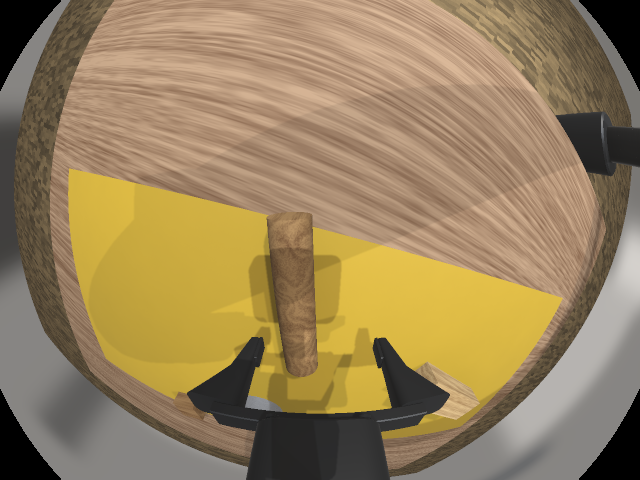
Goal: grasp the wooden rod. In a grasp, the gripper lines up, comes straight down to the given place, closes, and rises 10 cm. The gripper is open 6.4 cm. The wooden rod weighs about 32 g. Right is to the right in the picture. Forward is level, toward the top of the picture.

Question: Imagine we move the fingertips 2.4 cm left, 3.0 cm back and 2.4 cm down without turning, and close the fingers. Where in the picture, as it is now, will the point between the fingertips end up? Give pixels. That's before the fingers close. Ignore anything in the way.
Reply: (286, 349)

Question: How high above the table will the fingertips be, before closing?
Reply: 0.8 cm

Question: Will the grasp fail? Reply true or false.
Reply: false
